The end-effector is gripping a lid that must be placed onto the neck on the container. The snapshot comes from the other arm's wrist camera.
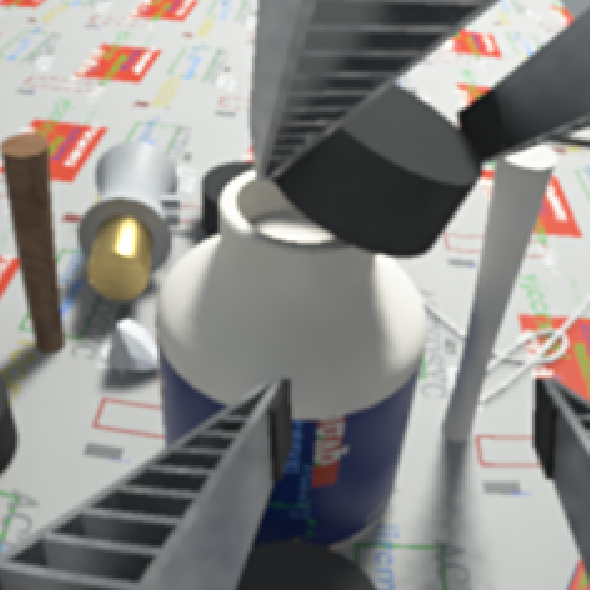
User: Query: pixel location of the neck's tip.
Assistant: [301, 203]
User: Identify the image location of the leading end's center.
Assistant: [352, 192]
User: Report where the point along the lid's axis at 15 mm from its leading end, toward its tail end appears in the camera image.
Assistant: [379, 149]
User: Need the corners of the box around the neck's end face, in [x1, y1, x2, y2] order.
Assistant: [223, 165, 378, 248]
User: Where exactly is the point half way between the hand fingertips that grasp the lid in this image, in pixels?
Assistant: [370, 145]
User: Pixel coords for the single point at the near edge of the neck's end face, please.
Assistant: [294, 247]
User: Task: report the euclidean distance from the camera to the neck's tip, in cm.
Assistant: 22.6 cm
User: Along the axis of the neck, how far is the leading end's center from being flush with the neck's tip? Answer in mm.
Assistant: 12.0 mm
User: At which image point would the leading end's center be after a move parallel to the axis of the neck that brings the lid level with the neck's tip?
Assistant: [347, 228]
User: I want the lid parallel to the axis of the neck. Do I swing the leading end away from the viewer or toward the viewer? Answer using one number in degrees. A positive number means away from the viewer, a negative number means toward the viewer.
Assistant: 1
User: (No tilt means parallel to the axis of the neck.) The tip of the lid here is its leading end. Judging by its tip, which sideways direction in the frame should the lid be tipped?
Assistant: Right
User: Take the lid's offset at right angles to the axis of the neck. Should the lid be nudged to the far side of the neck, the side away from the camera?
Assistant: Yes
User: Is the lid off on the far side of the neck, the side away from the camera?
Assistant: No
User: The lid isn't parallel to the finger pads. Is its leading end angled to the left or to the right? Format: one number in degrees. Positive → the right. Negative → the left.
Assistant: -20
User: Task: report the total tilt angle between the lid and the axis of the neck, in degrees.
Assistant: 22
